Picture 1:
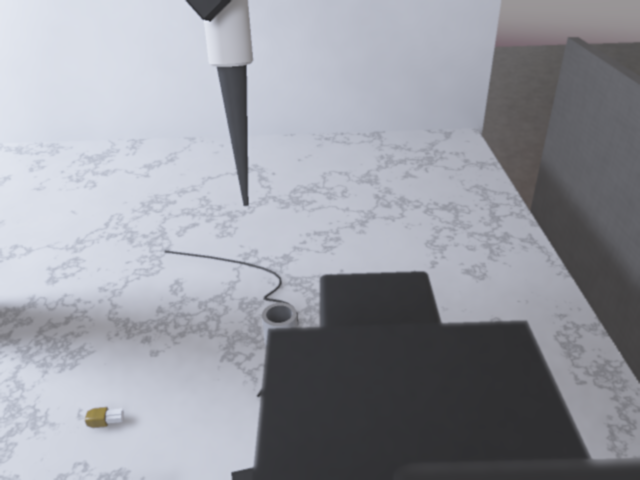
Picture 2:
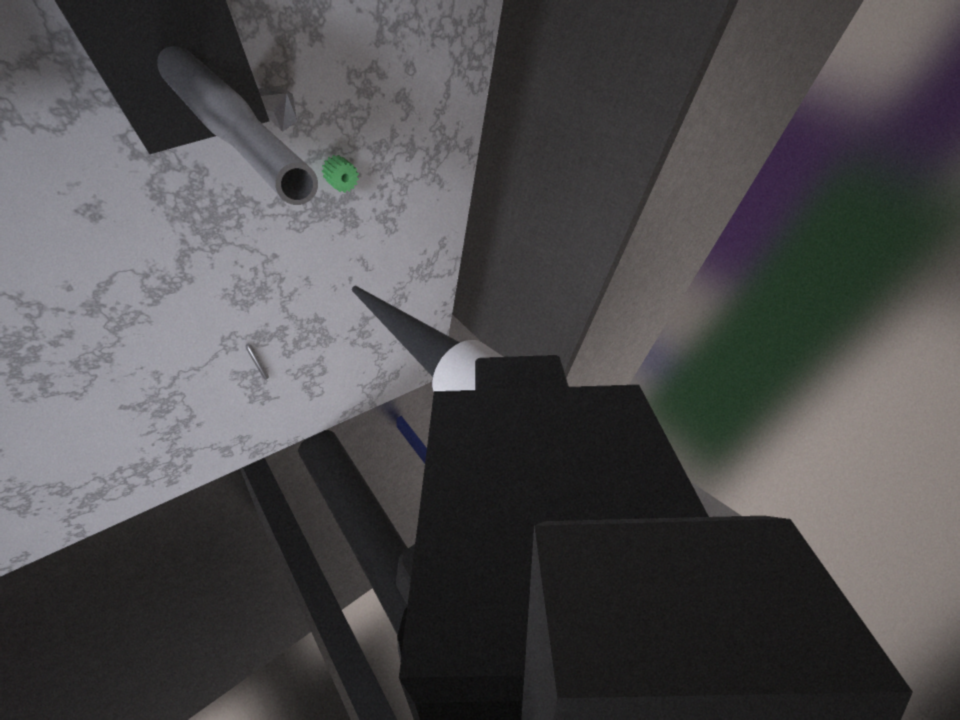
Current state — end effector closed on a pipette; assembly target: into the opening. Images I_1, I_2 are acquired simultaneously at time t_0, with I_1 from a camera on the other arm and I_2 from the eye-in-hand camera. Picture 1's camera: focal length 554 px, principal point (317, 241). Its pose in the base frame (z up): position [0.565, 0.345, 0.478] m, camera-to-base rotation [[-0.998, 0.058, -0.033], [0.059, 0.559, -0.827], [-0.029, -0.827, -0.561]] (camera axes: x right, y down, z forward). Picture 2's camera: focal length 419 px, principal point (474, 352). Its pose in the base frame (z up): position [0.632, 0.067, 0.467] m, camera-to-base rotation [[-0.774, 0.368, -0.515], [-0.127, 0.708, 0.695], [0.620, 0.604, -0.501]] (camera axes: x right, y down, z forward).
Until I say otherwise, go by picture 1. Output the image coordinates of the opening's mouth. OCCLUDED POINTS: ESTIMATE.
(279, 314)
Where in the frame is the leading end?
(246, 205)
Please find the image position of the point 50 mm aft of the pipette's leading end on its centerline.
(232, 77)
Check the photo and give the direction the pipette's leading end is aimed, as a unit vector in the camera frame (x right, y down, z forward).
[0.05, 0.93, 0.37]
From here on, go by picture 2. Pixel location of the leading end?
(355, 289)
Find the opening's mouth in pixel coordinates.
(297, 184)
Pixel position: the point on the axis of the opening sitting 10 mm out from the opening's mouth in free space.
(308, 195)
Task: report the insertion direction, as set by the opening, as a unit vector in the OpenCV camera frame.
[-0.62, -0.60, 0.50]
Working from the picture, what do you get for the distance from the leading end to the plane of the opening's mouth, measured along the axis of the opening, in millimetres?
64.2 mm
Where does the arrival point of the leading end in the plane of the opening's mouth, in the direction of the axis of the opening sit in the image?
(276, 202)
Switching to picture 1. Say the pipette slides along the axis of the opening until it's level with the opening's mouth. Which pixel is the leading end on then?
(259, 323)
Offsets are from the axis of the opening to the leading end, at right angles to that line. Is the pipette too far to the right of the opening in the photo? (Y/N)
N
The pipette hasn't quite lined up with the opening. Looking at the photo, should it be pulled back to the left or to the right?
It should be pulled back to the right.
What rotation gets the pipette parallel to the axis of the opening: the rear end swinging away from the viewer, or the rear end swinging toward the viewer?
toward
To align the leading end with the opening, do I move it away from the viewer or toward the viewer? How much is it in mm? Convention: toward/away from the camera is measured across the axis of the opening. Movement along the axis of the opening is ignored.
away, 4.9 mm
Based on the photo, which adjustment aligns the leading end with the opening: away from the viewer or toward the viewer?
away
